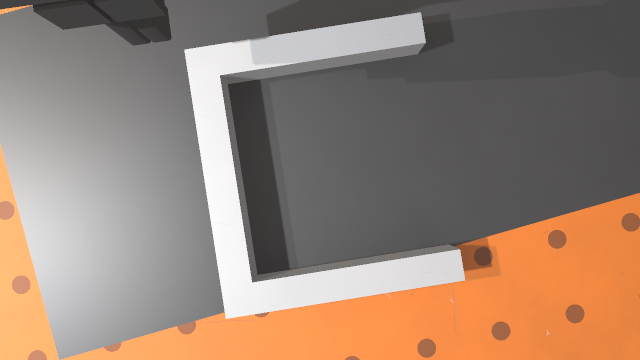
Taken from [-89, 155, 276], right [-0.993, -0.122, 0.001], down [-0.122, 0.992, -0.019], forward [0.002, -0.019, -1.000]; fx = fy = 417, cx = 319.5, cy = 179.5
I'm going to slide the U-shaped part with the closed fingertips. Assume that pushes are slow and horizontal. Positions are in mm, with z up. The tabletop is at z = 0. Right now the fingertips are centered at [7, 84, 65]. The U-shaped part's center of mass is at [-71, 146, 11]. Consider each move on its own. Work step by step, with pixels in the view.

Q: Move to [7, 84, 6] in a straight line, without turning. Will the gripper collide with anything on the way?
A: Path of the gripper's tip: [149, 26] to [186, 61]
Height above the table: 65 mm to 6 mm
After 44 mm, a finger hits the U-shaped part at [195, 64].
Answer: Yes.

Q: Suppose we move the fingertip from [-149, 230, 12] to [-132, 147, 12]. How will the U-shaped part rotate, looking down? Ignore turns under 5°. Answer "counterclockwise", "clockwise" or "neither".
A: Center of mass: [293, 170]
Path: [399, 318] to [388, 184]
Looking along the push, its line passes 59 mm right of the center of mass.
Pushing on the right turns it counterclockwise.
Answer: counterclockwise

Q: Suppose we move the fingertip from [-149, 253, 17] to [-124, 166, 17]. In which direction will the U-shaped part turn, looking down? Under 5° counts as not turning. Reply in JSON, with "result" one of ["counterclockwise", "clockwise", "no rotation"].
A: Center of mass: [293, 170]
Path: [397, 357] to [373, 212]
Looking along the push, its line passes 45 mm right of the center of mass.
Pushing on the right turns it counterclockwise.
Answer: {"result": "counterclockwise"}
